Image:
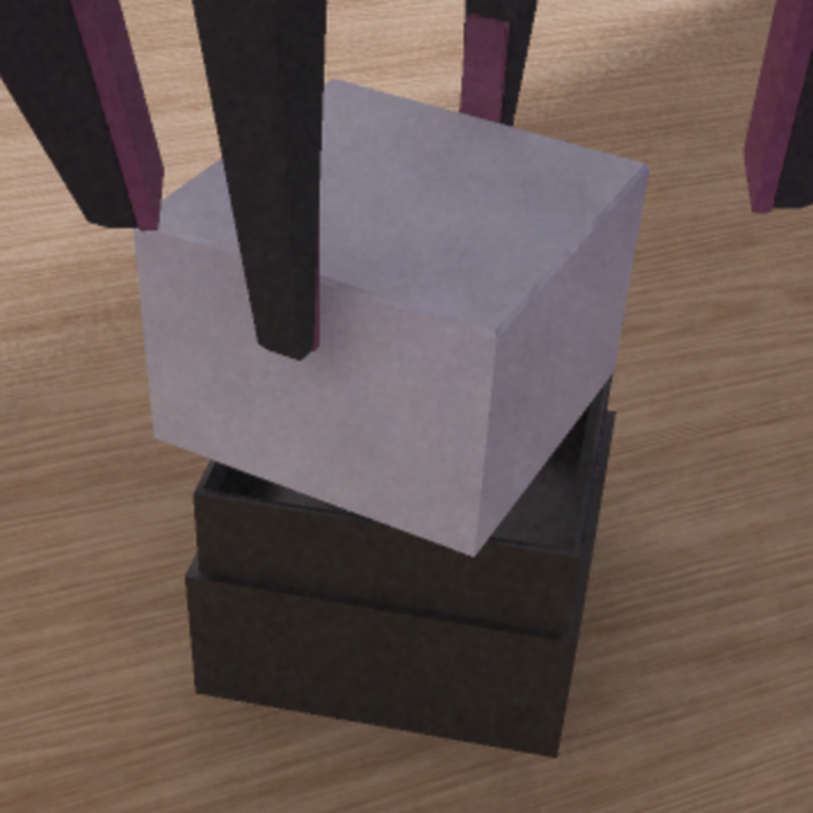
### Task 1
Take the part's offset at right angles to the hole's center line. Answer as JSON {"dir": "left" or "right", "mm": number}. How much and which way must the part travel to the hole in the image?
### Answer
{"dir": "right", "mm": 5.0}
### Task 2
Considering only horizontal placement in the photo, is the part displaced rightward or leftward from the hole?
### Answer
It's displaced leftward.
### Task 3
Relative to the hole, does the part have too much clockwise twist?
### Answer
Yes.
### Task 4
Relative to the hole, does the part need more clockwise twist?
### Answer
No.
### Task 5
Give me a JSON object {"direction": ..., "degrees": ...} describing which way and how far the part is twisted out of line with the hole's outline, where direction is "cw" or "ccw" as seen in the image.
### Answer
{"direction": "cw", "degrees": 16}
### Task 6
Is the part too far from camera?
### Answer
No
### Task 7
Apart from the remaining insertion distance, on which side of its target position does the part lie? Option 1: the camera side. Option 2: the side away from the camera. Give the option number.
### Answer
1
